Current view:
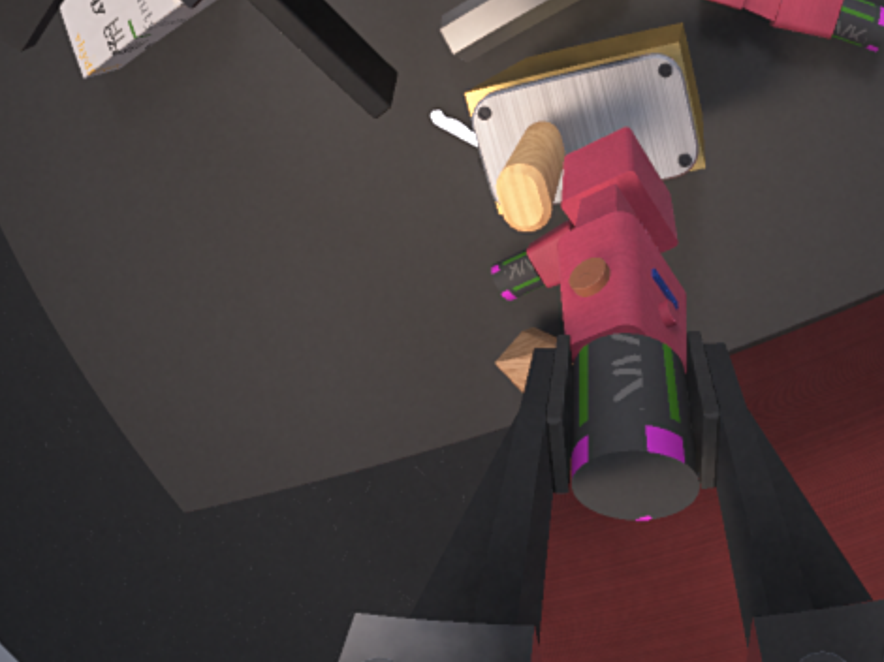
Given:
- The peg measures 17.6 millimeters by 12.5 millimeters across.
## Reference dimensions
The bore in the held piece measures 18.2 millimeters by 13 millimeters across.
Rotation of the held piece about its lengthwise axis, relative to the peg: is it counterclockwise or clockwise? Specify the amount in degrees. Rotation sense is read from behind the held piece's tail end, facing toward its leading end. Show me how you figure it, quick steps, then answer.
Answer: Across its leading end, its midline runs from x=586, y=191 to x=651, y=161
Matched to the peg, that would run from x=582, y=184 to x=654, y=169
So it's rolled about 15° counterclockwise
Answer: Counterclockwise, 15°

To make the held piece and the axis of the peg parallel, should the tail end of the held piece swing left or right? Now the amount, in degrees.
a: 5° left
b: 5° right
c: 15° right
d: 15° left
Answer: a

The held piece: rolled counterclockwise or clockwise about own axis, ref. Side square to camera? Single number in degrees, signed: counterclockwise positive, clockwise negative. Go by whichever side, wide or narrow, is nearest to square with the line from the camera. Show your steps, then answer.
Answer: Across its leading end, its midline runs from x=586, y=191 to x=651, y=161
Square to the camera, that would run from x=581, y=178 to x=655, y=174
So it's rolled about 26° counterclockwise
Answer: 26

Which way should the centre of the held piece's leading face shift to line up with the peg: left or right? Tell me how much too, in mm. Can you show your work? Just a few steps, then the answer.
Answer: Leading end at x=618, y=176, peg at x=522, y=200
Gap along the axis ≈ 5.9 mm
Pushed straight on, it lands at x=618, y=170
Its miss has a component of 87.4 px right
Scale that way ≈ 4.15 px/mm
Offset = 87.4 / 4.15 = 21.1 mm
Answer: Left, 21.1 mm

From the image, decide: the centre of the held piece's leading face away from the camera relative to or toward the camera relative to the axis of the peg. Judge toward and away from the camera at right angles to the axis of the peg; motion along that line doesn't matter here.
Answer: Toward

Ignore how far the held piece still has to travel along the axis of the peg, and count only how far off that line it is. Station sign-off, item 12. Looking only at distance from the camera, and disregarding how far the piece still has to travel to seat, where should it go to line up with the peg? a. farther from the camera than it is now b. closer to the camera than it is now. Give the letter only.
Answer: a

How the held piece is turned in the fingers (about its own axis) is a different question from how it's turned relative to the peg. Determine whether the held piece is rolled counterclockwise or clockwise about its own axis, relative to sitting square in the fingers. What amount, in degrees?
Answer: Counterclockwise, 27°

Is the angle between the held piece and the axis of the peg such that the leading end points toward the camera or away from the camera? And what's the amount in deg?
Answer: Toward, 17°

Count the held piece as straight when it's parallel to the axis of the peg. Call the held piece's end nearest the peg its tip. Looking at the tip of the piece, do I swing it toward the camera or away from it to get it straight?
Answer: Away
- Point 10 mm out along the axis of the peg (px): x=517, y=213
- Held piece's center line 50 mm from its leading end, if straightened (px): x=620, y=259
